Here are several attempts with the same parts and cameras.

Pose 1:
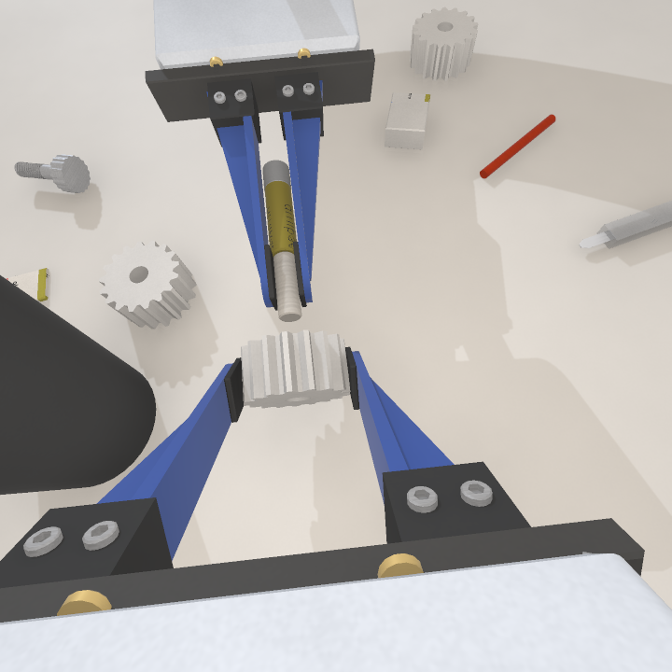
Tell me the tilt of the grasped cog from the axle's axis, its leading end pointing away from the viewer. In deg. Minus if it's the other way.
-4
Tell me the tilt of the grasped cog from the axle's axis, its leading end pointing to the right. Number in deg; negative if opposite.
0
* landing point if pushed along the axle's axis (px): [290, 322]
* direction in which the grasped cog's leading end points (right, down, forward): [-0.12, -0.95, 0.29]
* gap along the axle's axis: 9 mm

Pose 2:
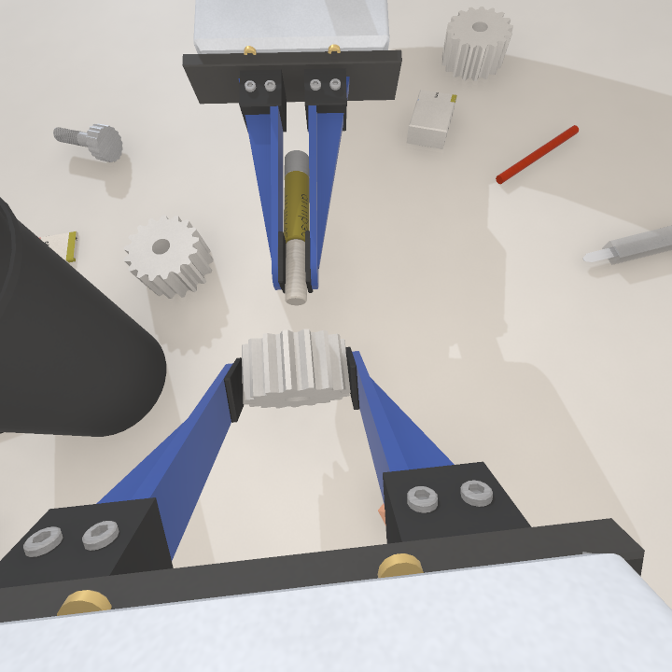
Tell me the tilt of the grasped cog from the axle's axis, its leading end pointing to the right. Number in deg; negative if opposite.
-4
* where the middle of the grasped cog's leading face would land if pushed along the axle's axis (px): [294, 297]
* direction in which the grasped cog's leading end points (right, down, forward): [-0.10, -0.94, 0.31]
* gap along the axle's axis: 19 mm

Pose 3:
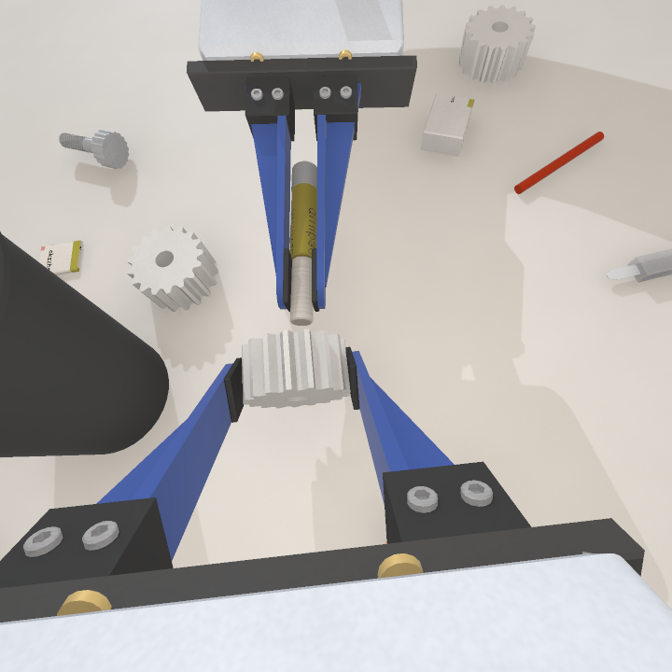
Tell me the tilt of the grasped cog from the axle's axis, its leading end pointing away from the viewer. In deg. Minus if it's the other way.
1
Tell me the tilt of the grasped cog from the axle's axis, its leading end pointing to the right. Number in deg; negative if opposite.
-6
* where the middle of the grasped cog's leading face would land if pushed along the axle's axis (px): [294, 322]
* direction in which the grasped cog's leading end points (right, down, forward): [-0.10, -0.94, 0.31]
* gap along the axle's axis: 9 mm

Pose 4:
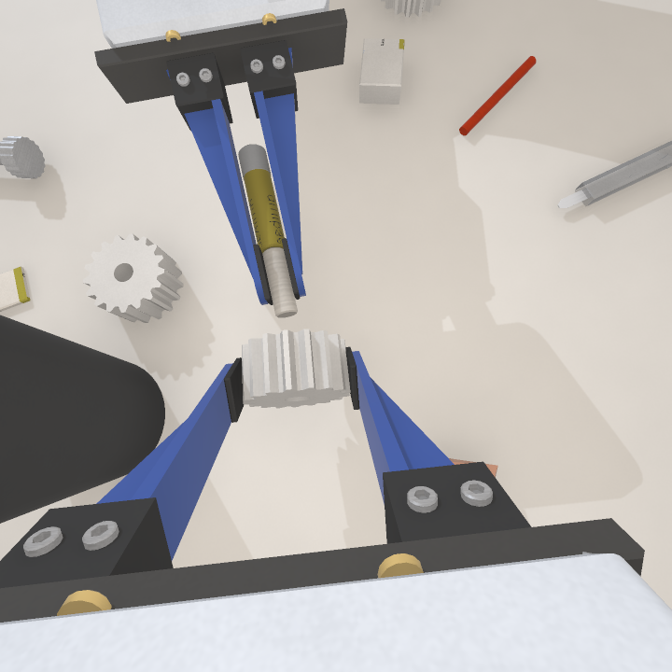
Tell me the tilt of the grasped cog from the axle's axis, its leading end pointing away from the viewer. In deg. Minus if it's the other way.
8
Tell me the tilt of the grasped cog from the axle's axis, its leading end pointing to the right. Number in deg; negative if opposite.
8
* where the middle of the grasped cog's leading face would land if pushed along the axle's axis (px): [286, 313]
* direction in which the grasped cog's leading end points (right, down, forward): [-0.10, -0.94, 0.31]
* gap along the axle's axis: 12 mm

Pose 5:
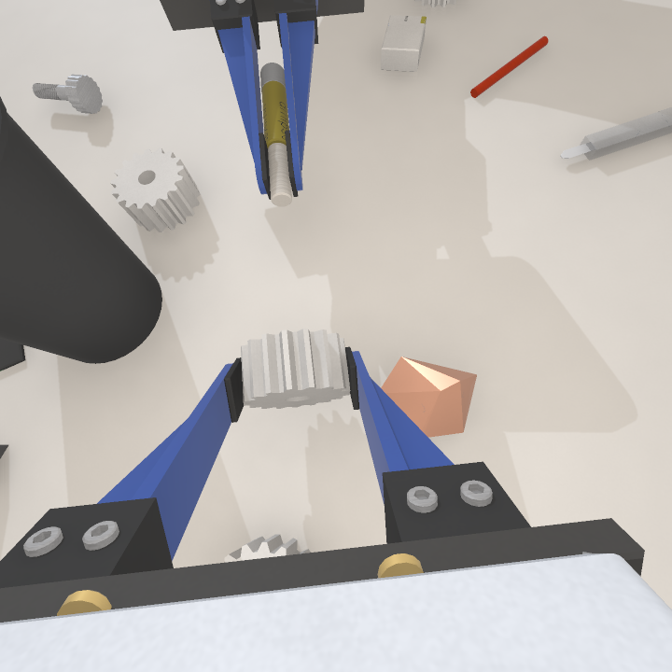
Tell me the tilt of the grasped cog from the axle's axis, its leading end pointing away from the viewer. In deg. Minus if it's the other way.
0
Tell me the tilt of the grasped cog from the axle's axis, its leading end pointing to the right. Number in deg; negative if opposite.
-1
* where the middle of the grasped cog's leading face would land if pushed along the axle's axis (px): [283, 209]
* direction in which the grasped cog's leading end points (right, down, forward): [-0.13, -0.94, 0.31]
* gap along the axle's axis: 58 mm
